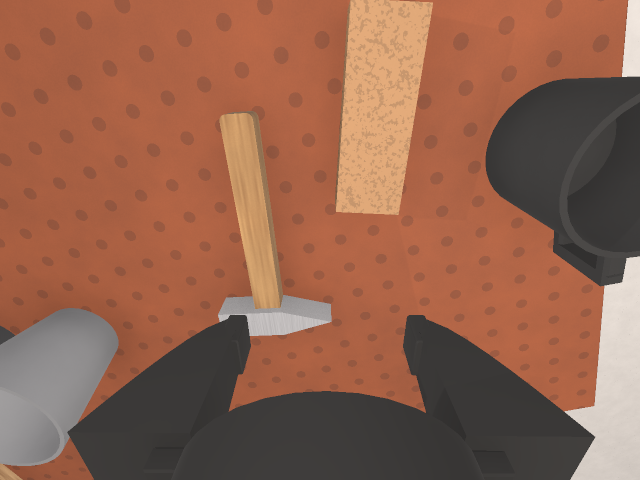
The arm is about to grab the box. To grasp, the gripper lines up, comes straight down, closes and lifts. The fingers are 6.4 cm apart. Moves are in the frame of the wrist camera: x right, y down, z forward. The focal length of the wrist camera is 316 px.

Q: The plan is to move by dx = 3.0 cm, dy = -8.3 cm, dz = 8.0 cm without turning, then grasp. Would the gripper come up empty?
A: No

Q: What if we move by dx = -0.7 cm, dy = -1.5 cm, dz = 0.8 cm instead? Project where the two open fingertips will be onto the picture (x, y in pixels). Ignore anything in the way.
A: (238, 290) and (384, 290)

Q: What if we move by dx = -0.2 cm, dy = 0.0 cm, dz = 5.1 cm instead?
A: (265, 305) and (376, 305)

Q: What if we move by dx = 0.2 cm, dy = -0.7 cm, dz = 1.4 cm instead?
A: (260, 306) and (400, 307)

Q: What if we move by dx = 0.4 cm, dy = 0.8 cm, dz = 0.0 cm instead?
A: (258, 350) and (413, 350)

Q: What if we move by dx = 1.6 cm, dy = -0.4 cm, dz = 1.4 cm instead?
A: (292, 312) and (432, 312)

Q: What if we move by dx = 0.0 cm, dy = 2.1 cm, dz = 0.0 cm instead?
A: (249, 381) and (404, 382)

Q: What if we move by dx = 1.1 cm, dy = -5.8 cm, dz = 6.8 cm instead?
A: (291, 207) and (393, 206)

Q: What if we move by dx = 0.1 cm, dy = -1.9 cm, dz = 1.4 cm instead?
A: (259, 280) and (399, 280)
